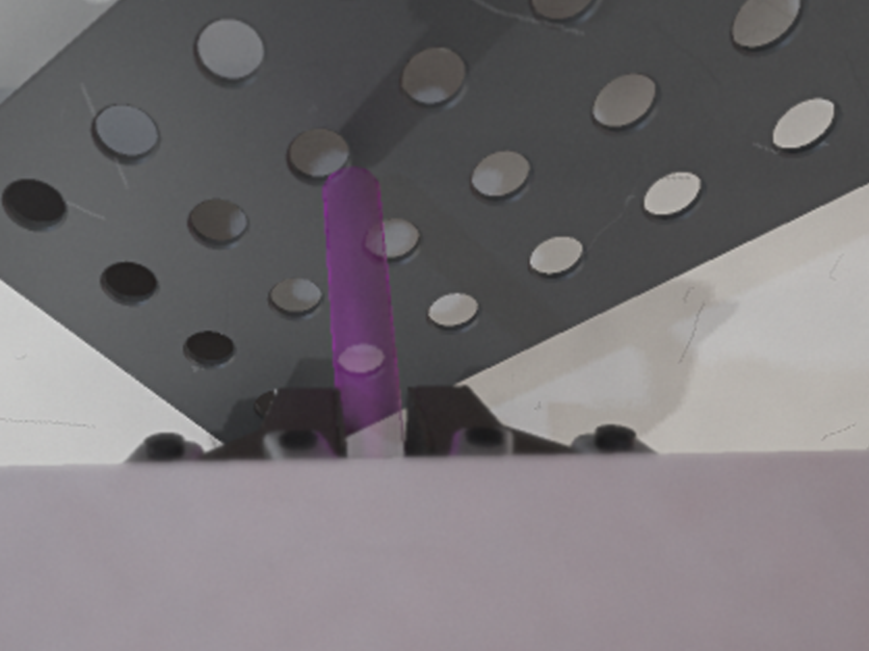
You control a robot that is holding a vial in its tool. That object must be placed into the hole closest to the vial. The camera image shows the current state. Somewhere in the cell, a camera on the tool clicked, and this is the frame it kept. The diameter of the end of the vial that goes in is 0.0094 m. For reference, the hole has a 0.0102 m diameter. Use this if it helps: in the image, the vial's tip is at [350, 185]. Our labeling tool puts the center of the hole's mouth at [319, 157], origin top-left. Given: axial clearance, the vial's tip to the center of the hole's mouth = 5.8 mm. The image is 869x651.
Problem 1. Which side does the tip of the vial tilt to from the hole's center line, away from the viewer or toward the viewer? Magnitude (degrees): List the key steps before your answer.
Tip at [350, 185]
30 mm back along its center line: [363, 334]
If it were straight, that would be at [360, 308]
The difference has a component of 29.0 px away from the viewer
At about 4.91 px/mm, that's 29.0 / 4.91 = 5.9 mm
Its tail end leans asin(5.9 / 30) = 11° that way, so its tip points toward the viewer
Answer: Toward, 11°
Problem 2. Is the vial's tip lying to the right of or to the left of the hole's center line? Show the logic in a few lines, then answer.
Tip at [350, 185], hole at [319, 157]
Gap along the axis ≈ 5.8 mm
Pushed straight in, it lands at [349, 165]
Its miss has a component of 29.4 px to the right
Scale that way ≈ 5.87 px/mm
Offset = 29.4 / 5.87 = 5.0 mm
Answer: Right
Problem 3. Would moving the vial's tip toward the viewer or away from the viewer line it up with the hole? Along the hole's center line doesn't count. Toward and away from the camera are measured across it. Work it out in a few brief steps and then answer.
Tip at [350, 185], hole at [319, 157]
Gap along the axis ≈ 5.8 mm
Pushed straight in, it lands at [349, 165]
Its miss has a component of 9.3 px away from the viewer
Scale that way ≈ 5.14 px/mm
Offset = 9.3 / 5.14 = 1.8 mm
Answer: Toward
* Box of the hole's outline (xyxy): [289, 130, 349, 183]
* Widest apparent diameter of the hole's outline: 60 px
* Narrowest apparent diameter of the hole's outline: 52 px
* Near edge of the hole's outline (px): [317, 130]
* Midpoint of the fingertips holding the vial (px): [372, 439]
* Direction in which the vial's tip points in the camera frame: [-0.05, -0.89, 0.45]
